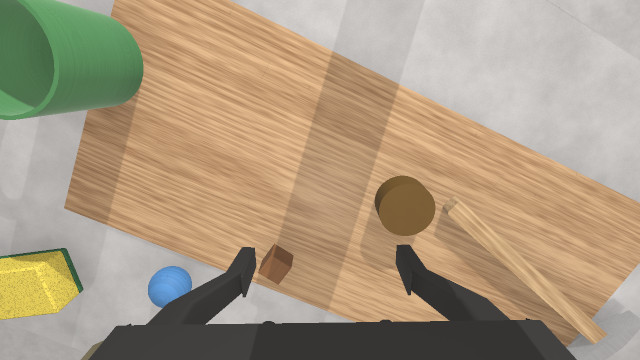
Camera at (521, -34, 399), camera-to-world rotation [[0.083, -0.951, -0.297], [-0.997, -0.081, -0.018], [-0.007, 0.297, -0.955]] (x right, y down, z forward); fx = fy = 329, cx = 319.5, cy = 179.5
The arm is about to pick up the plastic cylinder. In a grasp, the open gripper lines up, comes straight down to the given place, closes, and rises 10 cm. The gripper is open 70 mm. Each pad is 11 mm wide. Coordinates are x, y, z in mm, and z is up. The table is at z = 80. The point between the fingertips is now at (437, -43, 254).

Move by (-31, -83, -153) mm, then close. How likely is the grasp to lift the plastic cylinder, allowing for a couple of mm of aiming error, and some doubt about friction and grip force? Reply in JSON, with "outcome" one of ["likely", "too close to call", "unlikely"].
{"outcome": "likely"}
